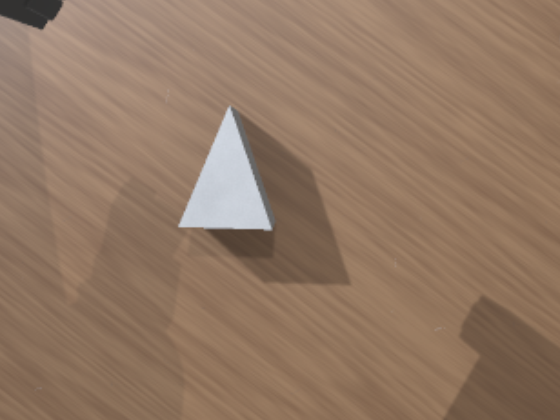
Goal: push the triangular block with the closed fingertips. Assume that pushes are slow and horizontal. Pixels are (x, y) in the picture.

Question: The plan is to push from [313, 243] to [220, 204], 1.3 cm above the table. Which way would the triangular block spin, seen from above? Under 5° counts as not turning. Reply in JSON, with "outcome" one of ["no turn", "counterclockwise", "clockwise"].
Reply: {"outcome": "clockwise"}
